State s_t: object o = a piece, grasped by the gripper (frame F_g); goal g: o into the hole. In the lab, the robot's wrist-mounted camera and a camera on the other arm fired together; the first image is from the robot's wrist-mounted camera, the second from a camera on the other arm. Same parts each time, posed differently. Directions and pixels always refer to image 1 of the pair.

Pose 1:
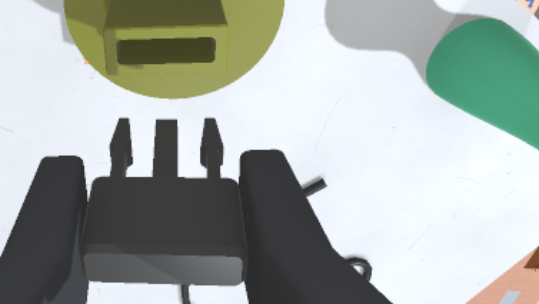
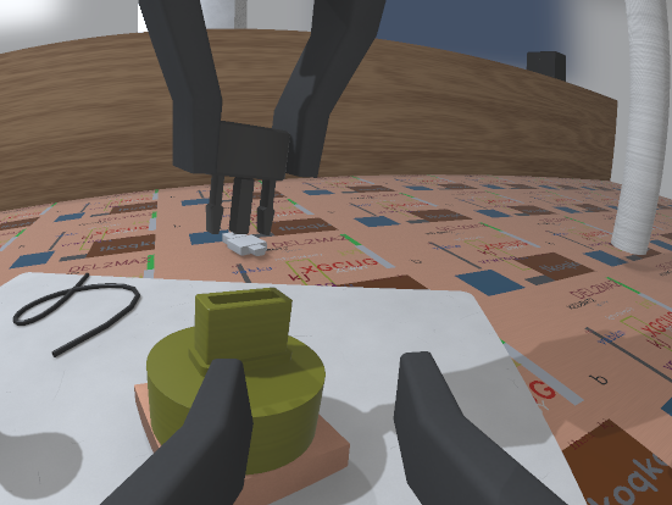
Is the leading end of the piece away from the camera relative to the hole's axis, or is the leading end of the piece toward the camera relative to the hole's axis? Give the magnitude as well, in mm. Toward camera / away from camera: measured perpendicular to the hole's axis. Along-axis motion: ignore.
away, 9.0 mm
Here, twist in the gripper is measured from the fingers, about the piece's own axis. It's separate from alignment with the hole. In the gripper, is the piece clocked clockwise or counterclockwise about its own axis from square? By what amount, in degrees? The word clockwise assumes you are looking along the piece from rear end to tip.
0°
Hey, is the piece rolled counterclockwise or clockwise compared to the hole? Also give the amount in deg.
0°
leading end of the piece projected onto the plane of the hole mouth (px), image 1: (166, 82)
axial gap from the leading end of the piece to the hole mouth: 19.6 mm

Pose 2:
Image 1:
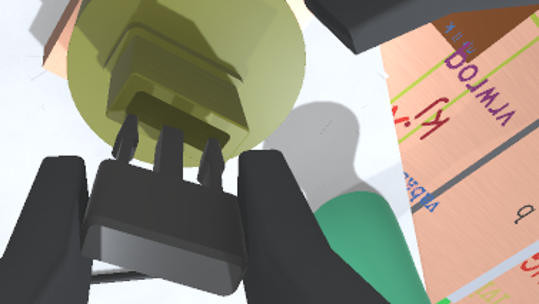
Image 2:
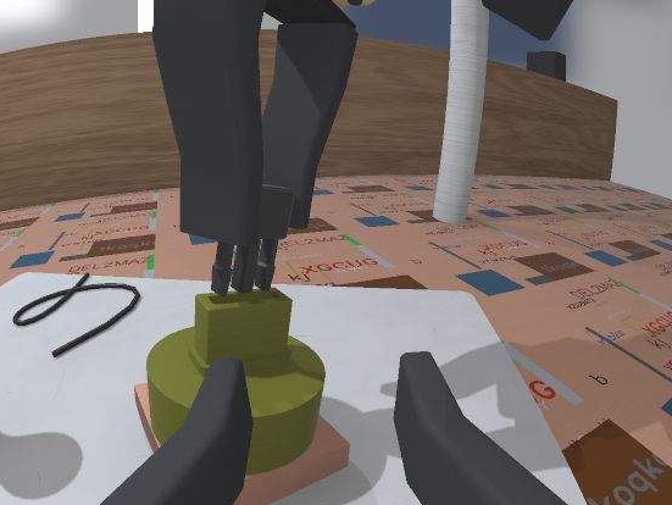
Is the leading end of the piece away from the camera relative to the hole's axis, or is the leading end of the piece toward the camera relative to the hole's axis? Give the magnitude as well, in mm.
away, 2.6 mm
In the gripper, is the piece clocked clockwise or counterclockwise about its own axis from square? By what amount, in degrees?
clockwise, 19°
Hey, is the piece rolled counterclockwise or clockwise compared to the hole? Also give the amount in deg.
counterclockwise, 14°
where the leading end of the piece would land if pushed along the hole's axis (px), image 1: (169, 134)
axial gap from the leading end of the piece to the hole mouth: 1.1 mm

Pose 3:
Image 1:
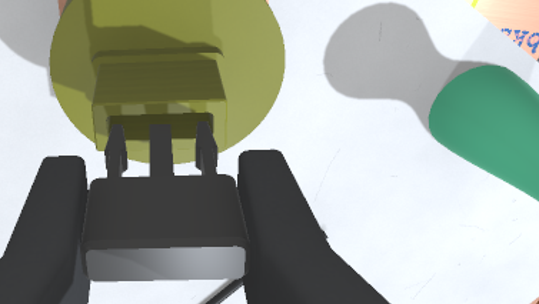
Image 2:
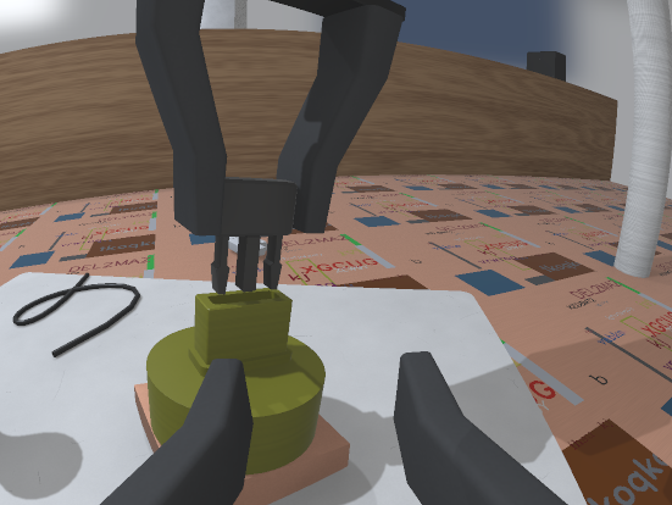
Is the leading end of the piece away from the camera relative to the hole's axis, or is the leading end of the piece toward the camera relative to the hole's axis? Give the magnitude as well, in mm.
0.0 mm
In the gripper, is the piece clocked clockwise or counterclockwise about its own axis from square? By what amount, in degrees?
0°
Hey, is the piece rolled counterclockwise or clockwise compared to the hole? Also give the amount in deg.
0°
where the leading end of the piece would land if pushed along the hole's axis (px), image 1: (159, 127)
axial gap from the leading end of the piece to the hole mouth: 3.0 mm

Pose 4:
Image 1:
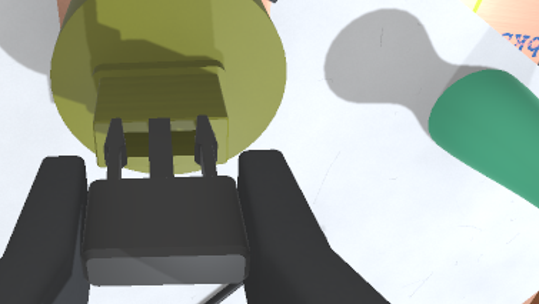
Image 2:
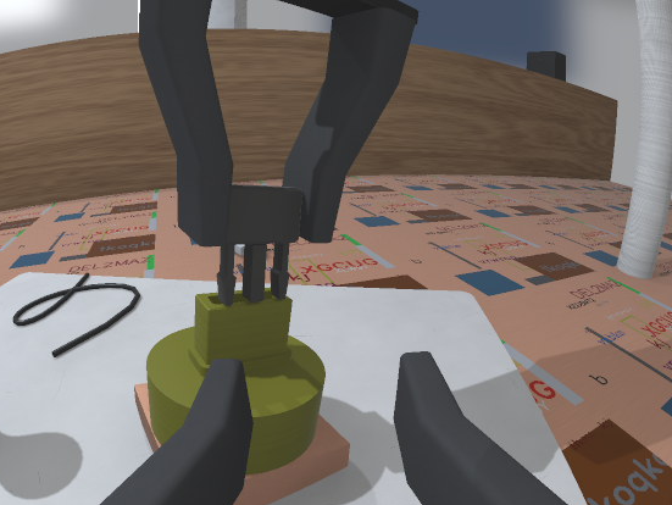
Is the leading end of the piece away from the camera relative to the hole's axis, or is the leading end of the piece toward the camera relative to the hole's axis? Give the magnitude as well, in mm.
toward, 5.5 mm
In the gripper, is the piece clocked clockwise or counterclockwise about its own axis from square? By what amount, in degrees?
0°
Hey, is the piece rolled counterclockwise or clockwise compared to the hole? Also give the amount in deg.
0°
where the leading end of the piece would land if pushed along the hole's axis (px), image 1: (159, 124)
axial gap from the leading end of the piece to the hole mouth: 1.3 mm
